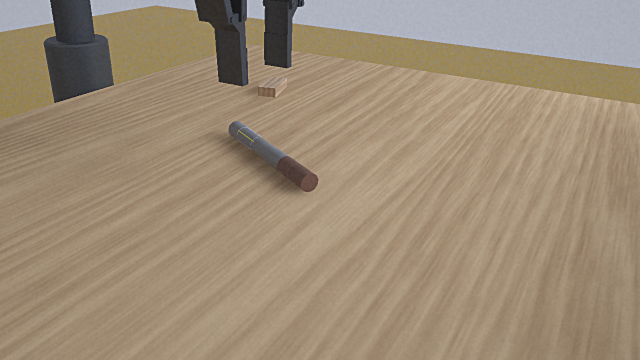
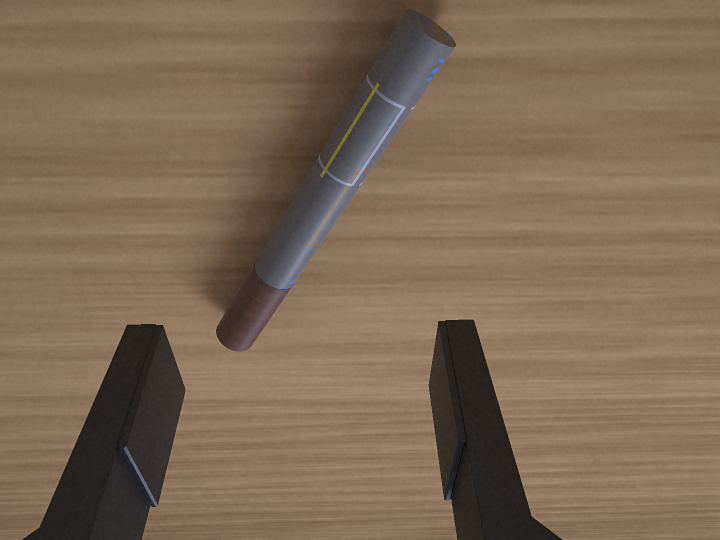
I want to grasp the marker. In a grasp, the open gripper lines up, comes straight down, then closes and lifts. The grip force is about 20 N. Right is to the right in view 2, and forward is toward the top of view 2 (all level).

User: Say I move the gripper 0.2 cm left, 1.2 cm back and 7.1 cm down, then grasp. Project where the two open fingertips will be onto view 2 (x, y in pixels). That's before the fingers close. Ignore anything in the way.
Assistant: (223, 211) and (398, 209)

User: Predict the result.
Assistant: It's held firmly, and lifts cleanly.

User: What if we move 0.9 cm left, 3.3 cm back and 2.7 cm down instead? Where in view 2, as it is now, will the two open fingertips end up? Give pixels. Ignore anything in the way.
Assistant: (190, 354) and (384, 351)

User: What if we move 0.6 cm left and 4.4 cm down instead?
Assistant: (187, 236) and (393, 233)

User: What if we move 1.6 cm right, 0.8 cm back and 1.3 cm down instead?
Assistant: (255, 335) and (485, 331)

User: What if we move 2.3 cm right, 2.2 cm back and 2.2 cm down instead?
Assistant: (289, 343) and (495, 340)

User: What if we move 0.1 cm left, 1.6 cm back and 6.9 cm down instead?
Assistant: (226, 225) and (400, 223)

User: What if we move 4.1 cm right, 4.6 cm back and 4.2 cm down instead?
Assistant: (353, 342) and (526, 339)
